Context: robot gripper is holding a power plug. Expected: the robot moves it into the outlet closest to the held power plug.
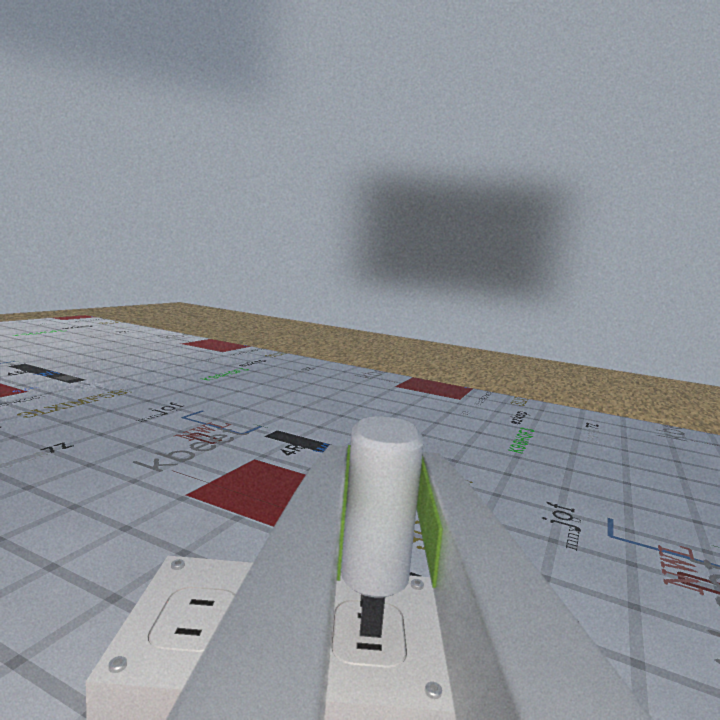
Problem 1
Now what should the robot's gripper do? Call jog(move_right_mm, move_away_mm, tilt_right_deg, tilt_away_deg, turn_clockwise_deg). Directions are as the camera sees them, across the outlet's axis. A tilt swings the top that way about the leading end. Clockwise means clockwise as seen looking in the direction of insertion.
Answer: jog(0.0, 0.0, 1, 0, 0)
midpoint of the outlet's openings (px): (369, 630)
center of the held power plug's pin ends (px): (370, 620)
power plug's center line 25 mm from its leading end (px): (377, 545)
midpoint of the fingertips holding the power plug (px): (382, 469)
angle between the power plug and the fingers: 90 degrees
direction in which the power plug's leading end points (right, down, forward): [-0.08, 0.98, 0.20]
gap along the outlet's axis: 3.4 mm
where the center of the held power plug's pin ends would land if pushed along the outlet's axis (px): (369, 630)
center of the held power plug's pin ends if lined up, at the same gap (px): (370, 620)
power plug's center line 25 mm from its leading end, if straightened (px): (377, 545)
